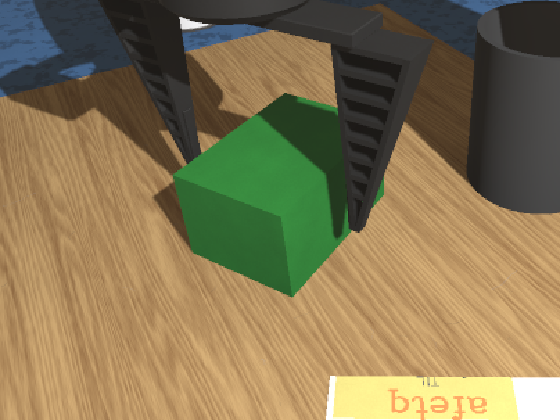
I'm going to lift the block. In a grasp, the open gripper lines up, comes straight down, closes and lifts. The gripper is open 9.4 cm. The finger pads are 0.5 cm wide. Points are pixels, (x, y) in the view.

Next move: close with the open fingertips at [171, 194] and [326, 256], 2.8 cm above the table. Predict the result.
It's held firmly, and lifts cleanly.
